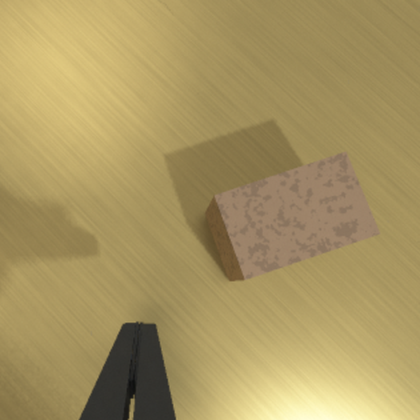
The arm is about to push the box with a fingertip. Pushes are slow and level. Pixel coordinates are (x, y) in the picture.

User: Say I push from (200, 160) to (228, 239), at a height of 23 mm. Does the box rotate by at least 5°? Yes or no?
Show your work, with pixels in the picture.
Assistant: In the picture, it goes mostly down.
The center of mass is at (282, 222).
The push's line passes left of the center of mass.
Pushing down, left of the center of mass, turns it counterclockwise.
Answer: Yes
